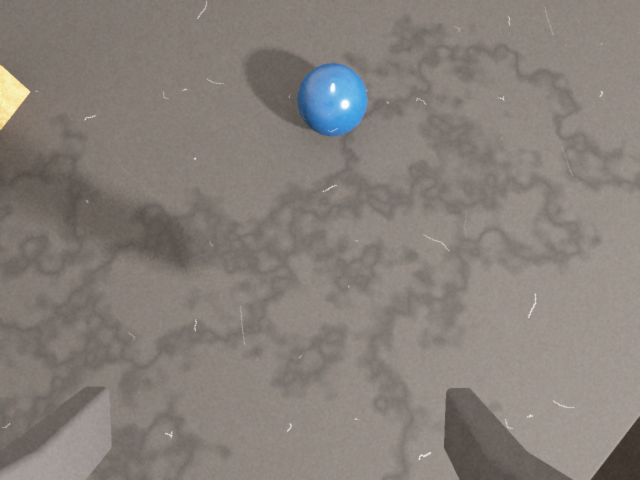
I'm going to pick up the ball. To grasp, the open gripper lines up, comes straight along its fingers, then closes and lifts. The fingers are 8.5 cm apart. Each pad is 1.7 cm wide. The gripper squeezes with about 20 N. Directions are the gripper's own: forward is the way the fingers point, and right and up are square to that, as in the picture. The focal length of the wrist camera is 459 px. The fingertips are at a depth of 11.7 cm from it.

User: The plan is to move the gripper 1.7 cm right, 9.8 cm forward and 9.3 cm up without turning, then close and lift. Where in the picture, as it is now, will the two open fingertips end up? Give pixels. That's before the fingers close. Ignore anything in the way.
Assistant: [238, 109] and [430, 111]

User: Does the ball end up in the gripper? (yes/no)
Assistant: yes

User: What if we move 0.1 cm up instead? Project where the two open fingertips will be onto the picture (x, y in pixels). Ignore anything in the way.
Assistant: [110, 416] and [445, 418]

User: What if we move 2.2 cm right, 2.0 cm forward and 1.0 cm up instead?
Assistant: [215, 352] and [502, 353]

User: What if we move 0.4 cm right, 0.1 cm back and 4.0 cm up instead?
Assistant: [116, 265] and [466, 267]

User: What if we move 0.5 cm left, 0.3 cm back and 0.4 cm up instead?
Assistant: [83, 409] and [429, 410]

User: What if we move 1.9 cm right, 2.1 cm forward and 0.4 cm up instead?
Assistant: [206, 371] and [490, 372]

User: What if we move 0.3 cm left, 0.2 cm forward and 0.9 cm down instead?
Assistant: [105, 447] and [431, 448]
